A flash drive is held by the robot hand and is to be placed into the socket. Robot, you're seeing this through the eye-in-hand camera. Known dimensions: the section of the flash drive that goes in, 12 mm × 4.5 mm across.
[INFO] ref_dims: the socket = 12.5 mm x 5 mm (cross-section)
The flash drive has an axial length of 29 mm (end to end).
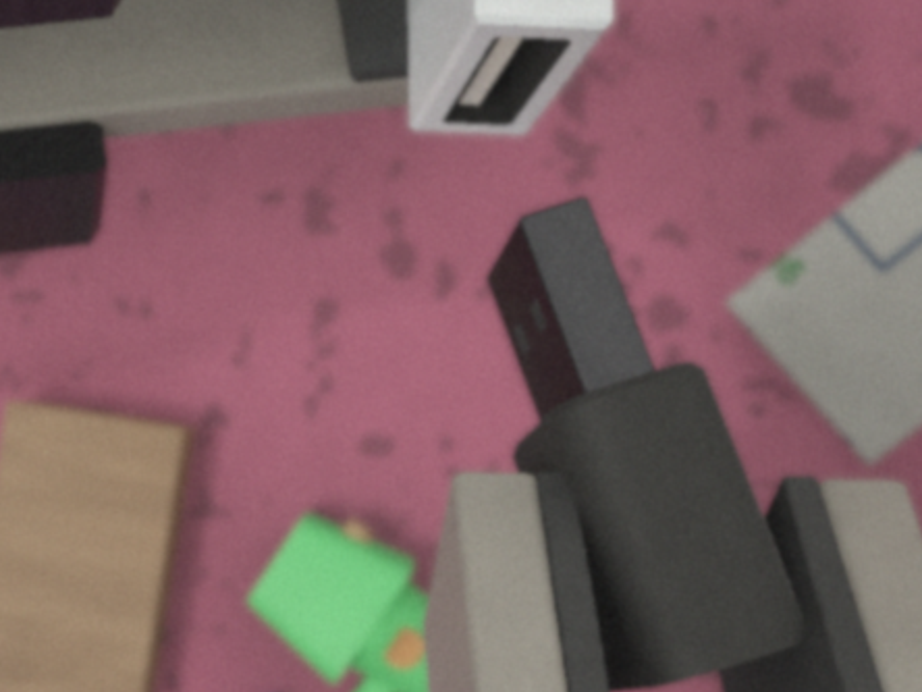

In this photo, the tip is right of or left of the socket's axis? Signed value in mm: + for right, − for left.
1.6

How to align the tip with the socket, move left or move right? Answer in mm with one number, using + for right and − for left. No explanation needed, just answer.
-1.6

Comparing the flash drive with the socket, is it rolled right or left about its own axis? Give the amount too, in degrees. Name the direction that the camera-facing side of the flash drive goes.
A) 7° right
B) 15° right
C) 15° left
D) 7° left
D

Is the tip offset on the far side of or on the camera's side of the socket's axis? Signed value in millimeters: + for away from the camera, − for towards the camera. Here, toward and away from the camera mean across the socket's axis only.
0.6

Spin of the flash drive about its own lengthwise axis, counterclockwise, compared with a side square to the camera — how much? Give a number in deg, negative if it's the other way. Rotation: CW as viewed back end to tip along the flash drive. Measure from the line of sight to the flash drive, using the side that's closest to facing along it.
-17

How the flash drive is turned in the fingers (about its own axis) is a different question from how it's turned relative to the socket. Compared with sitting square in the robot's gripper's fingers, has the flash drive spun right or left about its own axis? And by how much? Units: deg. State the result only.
0°
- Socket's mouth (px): (503, 83)
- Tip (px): (532, 237)
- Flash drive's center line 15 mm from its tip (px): (614, 451)
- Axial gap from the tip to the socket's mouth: 10.6 mm
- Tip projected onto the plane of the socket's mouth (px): (528, 85)
